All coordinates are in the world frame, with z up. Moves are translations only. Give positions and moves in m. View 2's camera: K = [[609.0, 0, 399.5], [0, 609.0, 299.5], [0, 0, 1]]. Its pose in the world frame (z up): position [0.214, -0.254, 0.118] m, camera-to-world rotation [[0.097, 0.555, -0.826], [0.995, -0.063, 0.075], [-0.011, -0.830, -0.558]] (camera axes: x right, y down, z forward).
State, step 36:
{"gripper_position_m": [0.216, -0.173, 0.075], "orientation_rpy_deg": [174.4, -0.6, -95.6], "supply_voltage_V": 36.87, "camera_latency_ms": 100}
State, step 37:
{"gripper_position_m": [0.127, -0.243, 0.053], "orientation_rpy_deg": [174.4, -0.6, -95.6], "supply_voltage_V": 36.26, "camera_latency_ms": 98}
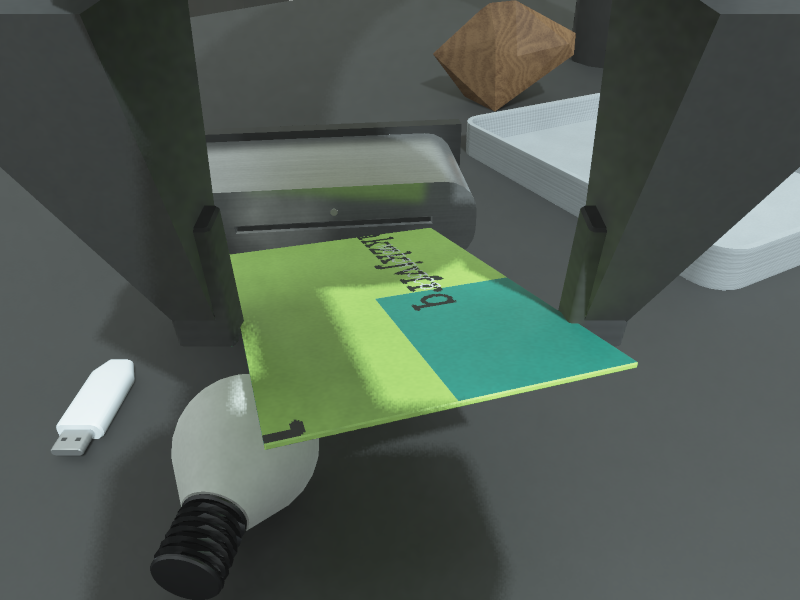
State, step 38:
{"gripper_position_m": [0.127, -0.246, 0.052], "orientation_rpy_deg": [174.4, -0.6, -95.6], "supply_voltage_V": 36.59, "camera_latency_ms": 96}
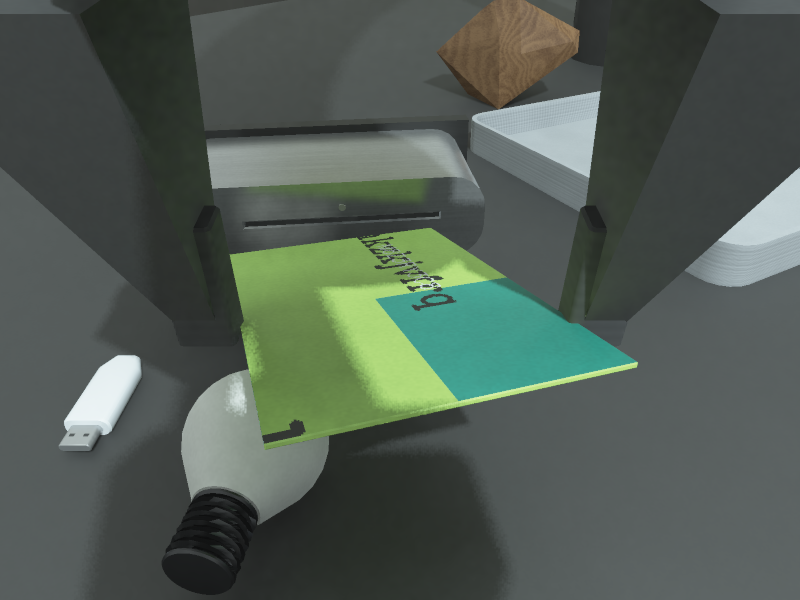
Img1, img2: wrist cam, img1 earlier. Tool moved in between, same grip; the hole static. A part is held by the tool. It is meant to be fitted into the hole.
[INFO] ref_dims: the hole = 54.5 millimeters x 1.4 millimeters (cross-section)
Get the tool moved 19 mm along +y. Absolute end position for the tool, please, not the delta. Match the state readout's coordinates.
[0.127, -0.227, 0.052]

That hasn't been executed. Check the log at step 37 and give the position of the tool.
[0.127, -0.243, 0.053]
